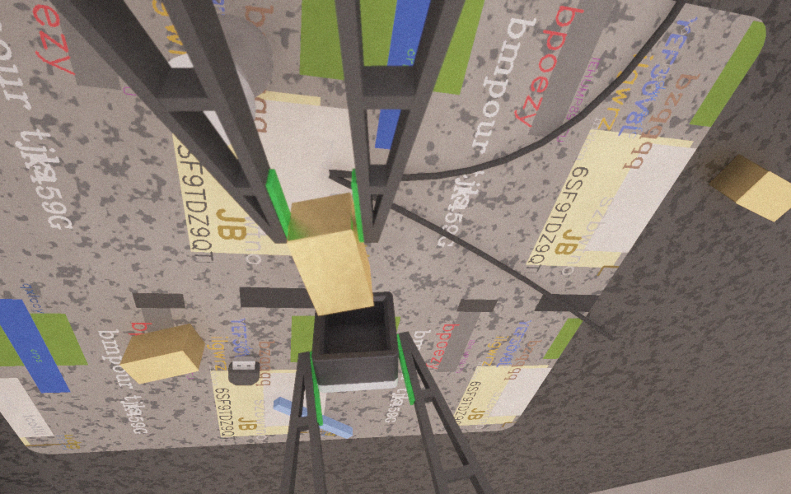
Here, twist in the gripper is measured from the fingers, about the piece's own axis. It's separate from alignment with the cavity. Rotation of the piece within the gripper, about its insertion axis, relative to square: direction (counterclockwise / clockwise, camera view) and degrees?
counterclockwise, 6.0°
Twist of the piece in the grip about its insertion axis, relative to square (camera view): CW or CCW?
CCW
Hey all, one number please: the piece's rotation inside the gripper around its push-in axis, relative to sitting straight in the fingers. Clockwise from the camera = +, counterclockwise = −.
-6.0°
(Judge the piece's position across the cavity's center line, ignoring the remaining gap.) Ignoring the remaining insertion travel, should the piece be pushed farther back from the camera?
Yes.
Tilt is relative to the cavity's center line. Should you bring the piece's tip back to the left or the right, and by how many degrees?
The left, 8.8°
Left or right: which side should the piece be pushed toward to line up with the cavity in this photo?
right
